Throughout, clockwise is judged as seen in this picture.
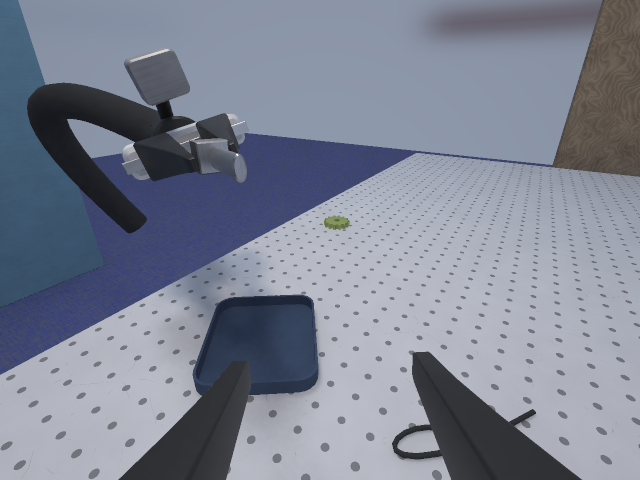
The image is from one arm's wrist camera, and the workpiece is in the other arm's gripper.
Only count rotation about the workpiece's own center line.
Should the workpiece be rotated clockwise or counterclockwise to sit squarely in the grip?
Counterclockwise
